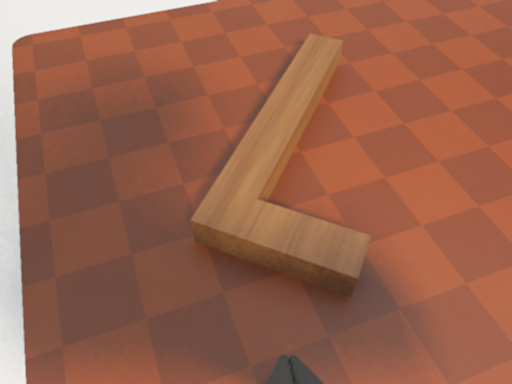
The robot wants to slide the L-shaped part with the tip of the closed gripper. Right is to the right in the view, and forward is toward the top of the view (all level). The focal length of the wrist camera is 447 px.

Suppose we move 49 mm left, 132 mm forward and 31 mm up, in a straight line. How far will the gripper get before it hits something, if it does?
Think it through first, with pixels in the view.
Path of the gripper's tip: (288, 378) to (170, 57)
Height above the table: 8 mm to 39 mm
Nothing is in the way.
Answer: All the way

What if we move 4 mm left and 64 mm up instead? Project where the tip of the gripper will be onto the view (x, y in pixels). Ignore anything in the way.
(285, 277)

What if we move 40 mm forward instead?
(283, 267)

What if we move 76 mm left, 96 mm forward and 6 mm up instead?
(109, 151)
